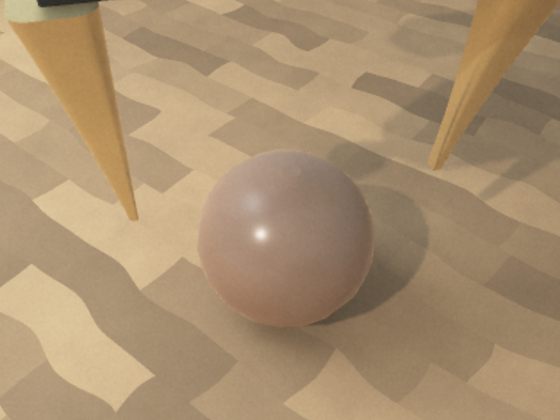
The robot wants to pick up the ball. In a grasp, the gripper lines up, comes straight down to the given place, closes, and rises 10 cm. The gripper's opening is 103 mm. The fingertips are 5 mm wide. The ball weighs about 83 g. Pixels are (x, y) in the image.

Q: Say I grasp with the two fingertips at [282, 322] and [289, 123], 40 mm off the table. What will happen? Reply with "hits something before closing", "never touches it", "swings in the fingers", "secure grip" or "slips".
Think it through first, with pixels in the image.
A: Way in: clear.
The fingers overlap it by 25 mm from their tips.
Width at the pads: 62 mm
Once gripped, the pads press on it about 10° from head-on.
Weight: about 83 g
Center of mass: [284, 238], 1 mm horizontally from the middle of where it's gripped
The pads can hold that.
Answer: secure grip
